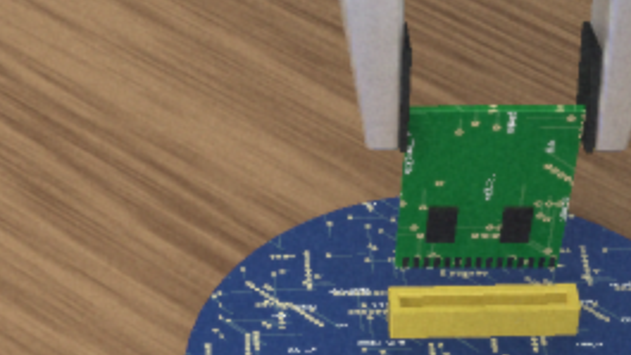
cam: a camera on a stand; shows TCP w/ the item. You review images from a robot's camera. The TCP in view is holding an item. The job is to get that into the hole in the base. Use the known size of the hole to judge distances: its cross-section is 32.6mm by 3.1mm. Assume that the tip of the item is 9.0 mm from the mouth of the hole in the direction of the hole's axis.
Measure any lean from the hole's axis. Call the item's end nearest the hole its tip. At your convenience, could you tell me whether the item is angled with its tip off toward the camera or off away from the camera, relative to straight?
Away
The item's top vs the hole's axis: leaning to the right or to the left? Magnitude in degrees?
right, 1°
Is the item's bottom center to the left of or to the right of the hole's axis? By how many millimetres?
left, 2.3 mm
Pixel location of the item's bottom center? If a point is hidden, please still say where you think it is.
(475, 265)
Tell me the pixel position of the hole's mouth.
(483, 298)
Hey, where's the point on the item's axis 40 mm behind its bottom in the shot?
(492, 140)
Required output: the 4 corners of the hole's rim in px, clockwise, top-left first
(400, 294), (566, 291), (568, 302), (401, 305)
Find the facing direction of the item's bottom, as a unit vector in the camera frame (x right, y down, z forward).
[0.07, 0.57, 0.82]
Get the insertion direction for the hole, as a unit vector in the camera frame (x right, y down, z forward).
[0.05, 0.73, 0.68]
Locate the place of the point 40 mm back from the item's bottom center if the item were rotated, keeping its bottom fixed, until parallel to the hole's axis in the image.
(492, 106)
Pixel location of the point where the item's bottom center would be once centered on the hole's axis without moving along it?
(487, 265)
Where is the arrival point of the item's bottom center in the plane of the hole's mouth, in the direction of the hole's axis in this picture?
(472, 298)
